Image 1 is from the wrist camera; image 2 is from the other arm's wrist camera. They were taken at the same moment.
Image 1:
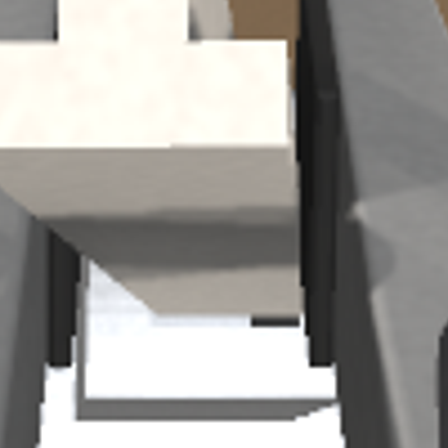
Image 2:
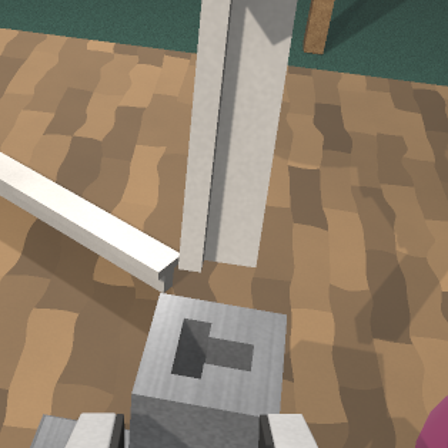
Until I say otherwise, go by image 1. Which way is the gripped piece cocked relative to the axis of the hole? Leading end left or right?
Right
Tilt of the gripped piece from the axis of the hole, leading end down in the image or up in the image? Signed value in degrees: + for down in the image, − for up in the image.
-1
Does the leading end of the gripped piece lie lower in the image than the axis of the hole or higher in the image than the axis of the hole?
Lower
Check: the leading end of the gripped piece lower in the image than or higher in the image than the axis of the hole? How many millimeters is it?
Lower, 1.5 mm
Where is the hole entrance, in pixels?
(224, 245)
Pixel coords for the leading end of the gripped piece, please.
(231, 235)
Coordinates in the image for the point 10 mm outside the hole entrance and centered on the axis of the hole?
(235, 229)
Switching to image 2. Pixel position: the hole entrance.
(214, 351)
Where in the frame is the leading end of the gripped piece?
(220, 254)
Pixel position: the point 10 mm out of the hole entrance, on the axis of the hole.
(222, 307)
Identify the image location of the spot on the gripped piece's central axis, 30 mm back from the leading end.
(244, 54)
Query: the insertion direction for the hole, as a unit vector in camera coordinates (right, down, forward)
[-0.10, 0.78, 0.61]
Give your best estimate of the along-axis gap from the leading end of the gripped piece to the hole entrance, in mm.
19.5 mm
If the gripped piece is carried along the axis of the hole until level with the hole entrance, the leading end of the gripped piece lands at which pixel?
(206, 344)
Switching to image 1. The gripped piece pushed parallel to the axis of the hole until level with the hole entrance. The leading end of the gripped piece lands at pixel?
(210, 264)
